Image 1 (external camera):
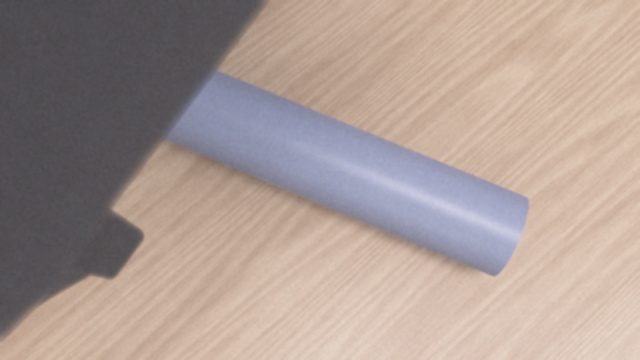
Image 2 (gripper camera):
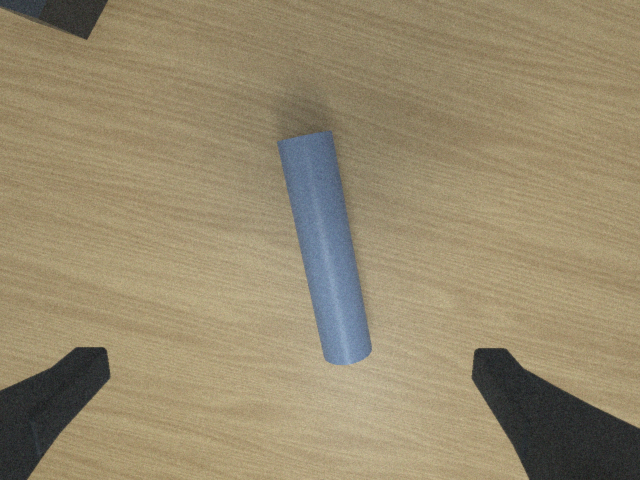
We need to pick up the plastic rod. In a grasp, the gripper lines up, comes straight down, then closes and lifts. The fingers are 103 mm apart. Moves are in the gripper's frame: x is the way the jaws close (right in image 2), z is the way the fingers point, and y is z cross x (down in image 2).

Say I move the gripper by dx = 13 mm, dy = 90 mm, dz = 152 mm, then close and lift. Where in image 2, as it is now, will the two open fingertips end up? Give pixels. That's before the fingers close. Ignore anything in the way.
(257, 361) and (402, 361)

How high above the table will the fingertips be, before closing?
21 mm

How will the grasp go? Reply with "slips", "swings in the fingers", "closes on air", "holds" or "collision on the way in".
slips
